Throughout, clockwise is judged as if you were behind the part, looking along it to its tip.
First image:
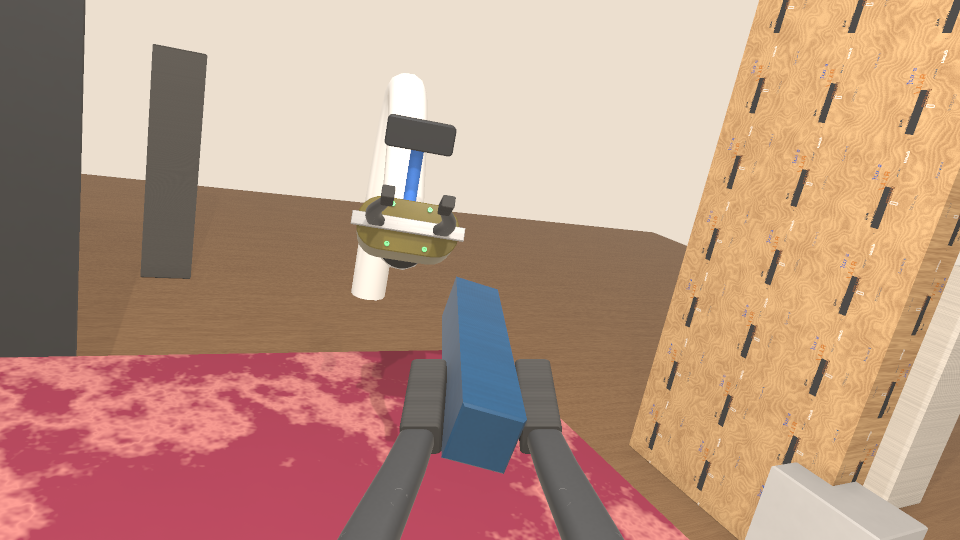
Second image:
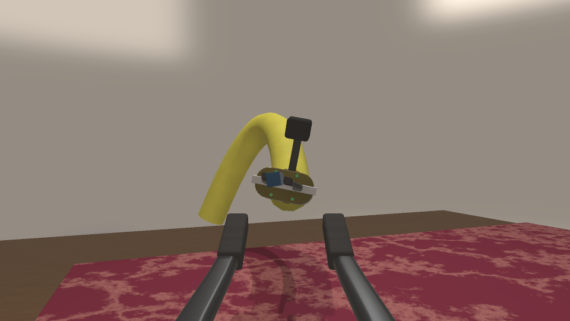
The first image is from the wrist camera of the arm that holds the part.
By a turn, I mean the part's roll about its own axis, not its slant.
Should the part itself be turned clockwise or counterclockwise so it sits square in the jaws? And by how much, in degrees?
counterclockwise, 19°
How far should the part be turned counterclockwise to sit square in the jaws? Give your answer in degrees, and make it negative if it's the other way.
19
